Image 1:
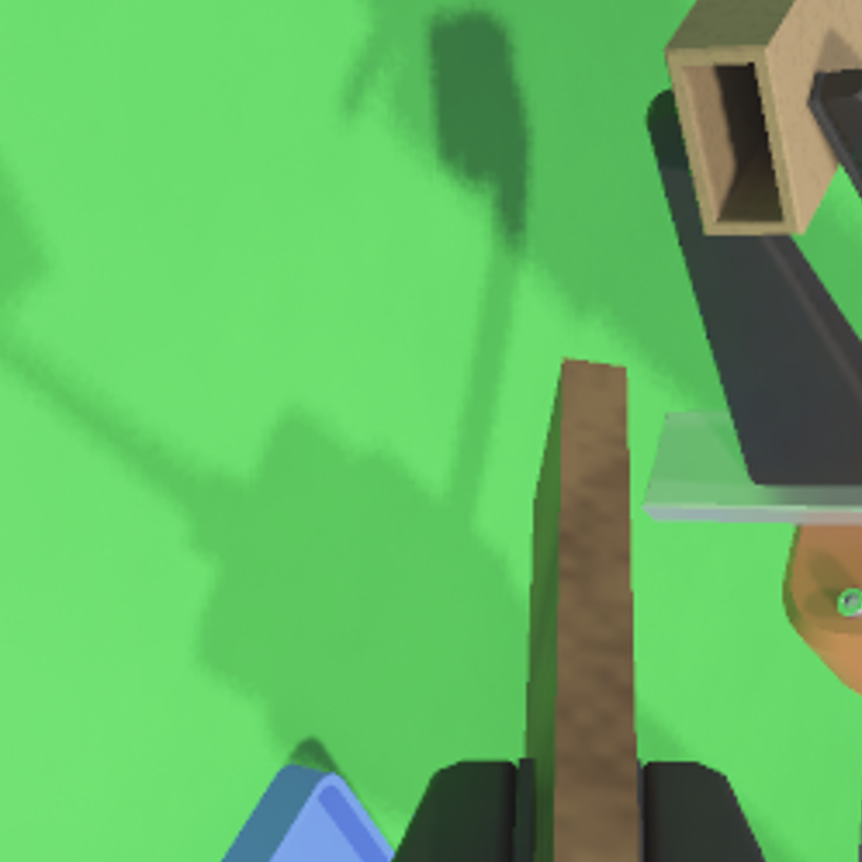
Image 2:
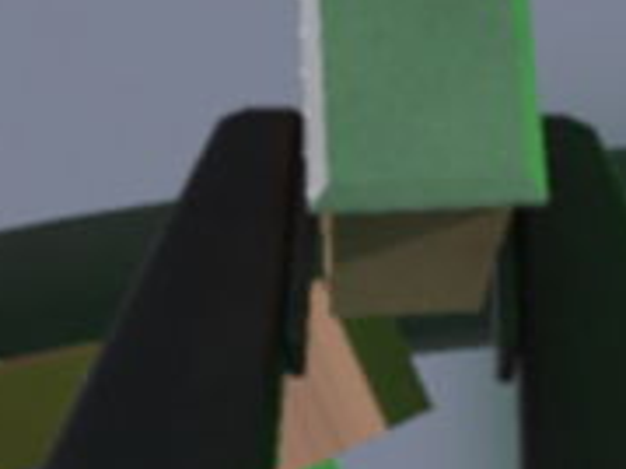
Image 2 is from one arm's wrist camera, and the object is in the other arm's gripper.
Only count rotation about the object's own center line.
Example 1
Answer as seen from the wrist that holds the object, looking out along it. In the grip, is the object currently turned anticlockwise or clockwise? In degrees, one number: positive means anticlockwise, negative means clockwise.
-10

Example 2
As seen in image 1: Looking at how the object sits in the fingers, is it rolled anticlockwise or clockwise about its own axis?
clockwise

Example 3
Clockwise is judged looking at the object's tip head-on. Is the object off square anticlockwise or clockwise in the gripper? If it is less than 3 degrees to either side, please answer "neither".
anticlockwise

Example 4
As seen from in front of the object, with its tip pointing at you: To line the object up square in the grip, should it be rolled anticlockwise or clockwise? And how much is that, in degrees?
10 degrees clockwise
